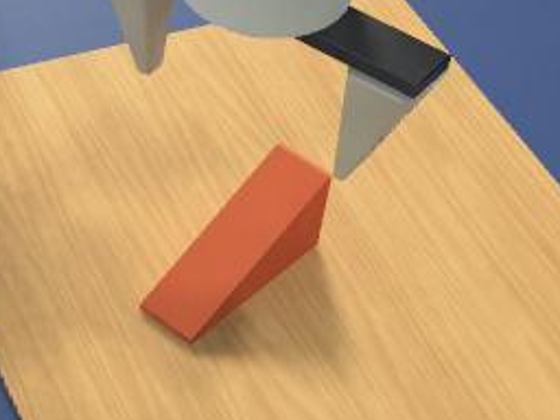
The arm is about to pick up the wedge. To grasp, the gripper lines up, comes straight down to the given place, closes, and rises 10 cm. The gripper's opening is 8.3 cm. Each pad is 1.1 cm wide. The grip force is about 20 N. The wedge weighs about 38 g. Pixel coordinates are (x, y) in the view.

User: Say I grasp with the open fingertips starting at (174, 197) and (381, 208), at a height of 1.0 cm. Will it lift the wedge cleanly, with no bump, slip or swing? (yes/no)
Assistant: no
